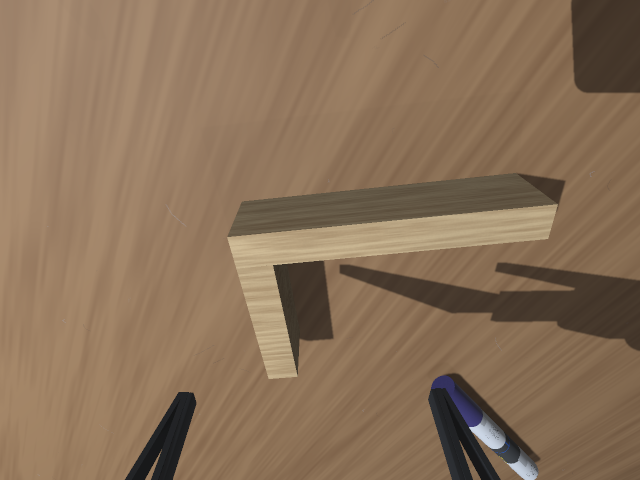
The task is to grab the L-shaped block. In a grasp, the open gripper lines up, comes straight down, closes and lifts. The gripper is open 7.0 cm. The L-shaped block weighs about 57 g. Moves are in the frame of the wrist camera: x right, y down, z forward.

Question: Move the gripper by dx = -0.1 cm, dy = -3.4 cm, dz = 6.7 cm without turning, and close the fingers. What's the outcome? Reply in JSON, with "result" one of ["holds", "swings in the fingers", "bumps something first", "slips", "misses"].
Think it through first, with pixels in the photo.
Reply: Open fingertips: (243, 265) and (384, 263)
Their height above the table: 0.7 cm
Way in: clear.
The fingers overlap it by 2.5 cm from their tips.
Width at the pads: 1.5 cm
Once gripped, the pads press on it about 5° from head-on.
Weight: about 57 g
Center of mass: (338, 253), 3.6 cm horizontally from the middle of where it's gripped
The pads can hold that.
Answer: {"result": "holds"}
